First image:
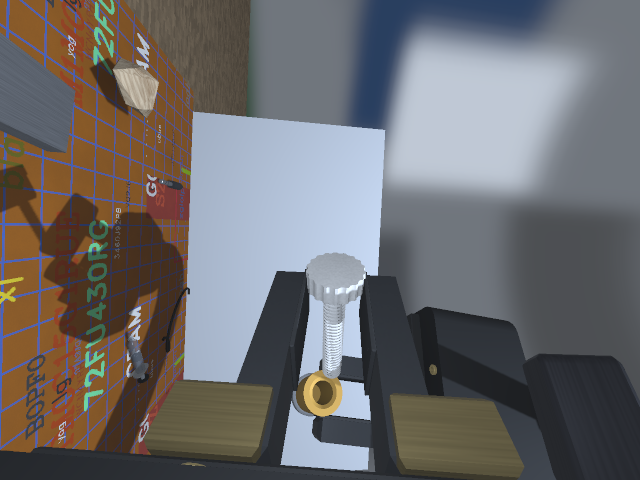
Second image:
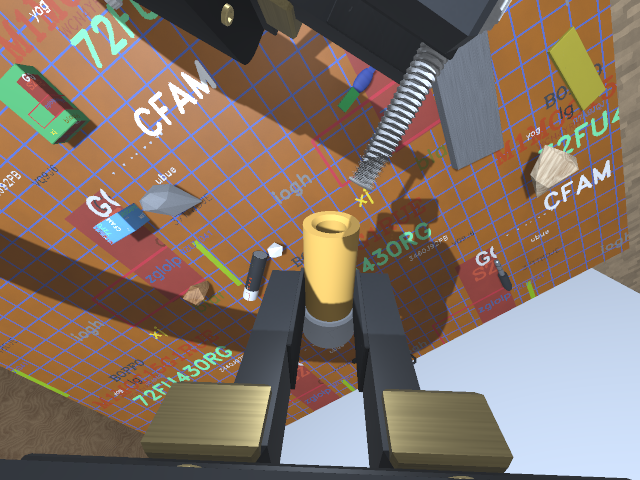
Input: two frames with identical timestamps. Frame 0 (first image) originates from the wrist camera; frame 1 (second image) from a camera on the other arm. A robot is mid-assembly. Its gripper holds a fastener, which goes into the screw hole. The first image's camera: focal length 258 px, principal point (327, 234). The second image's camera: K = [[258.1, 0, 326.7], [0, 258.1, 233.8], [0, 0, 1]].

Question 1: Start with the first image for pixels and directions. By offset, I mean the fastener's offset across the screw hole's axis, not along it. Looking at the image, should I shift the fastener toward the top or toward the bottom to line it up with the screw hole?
Shift it toward the bottom of the image.
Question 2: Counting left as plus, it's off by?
-1.1 mm
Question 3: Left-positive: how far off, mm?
-1.1 mm
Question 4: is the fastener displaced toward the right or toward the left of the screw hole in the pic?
toward the right
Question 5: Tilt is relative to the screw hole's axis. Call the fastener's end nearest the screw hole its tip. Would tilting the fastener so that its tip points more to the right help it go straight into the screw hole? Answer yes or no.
no
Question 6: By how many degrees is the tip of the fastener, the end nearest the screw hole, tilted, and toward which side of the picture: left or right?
9° to the right
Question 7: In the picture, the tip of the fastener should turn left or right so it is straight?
left
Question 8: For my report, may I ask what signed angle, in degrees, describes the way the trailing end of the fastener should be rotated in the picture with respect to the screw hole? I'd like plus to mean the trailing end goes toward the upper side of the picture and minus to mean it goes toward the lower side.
-28°
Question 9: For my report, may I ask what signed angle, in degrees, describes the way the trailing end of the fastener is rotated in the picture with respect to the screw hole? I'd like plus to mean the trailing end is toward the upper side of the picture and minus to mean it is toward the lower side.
+28°
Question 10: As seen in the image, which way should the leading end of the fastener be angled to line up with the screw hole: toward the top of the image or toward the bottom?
top
